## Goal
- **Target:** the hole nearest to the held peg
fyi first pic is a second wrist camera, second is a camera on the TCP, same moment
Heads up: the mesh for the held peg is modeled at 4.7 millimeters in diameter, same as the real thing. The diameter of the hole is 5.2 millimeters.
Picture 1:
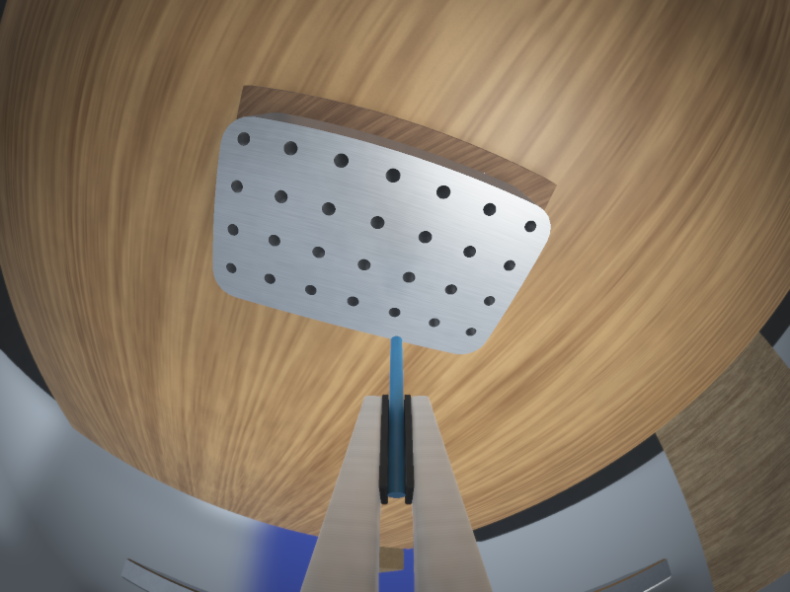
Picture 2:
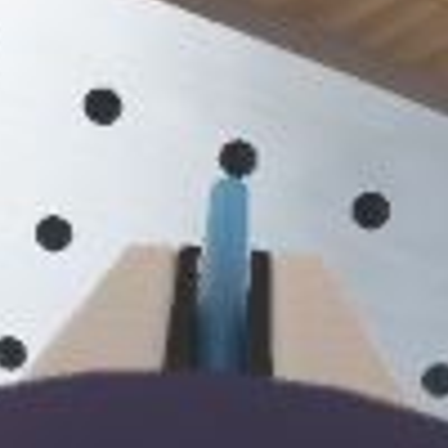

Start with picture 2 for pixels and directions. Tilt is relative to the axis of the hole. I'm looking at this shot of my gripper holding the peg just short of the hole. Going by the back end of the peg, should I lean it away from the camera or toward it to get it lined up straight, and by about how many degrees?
Toward the camera, 2.0°
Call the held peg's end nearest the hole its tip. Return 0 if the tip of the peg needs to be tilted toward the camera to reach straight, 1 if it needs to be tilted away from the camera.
1
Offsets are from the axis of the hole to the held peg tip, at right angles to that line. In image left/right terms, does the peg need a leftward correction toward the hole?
No
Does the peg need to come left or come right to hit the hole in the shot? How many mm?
Right, 0.9 mm
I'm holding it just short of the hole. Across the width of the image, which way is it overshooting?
To the left.
